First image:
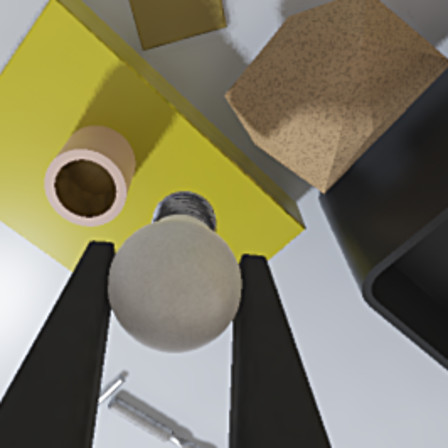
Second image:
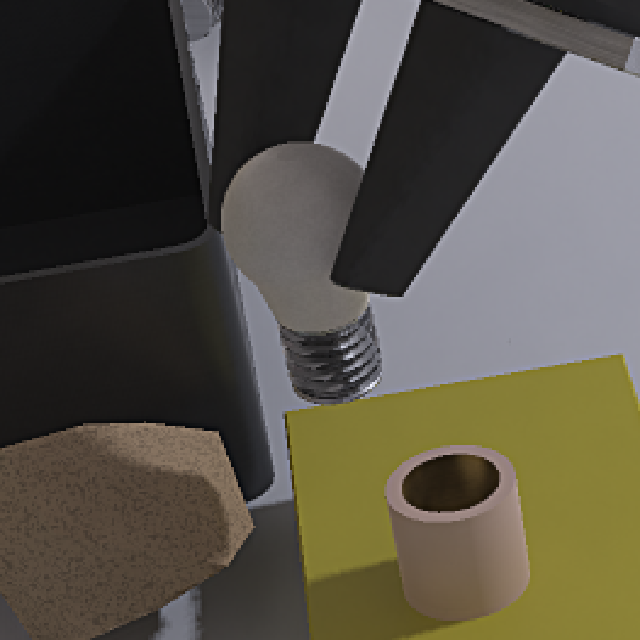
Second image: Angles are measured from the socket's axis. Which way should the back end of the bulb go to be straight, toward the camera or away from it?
Away from the camera, by 3.2°.
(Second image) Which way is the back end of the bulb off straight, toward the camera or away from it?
Toward the camera, by 3.2°.
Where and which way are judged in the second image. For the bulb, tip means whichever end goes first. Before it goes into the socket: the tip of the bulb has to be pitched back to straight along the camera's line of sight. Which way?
Toward the lens
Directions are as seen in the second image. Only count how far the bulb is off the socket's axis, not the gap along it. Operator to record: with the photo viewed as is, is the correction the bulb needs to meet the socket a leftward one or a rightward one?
Rightward
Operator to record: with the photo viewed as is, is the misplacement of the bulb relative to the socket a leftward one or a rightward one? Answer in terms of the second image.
Leftward
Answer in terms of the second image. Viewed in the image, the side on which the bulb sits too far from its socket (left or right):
Left
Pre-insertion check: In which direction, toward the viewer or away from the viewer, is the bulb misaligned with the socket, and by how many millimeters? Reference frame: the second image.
Away from the viewer, 23.6 mm
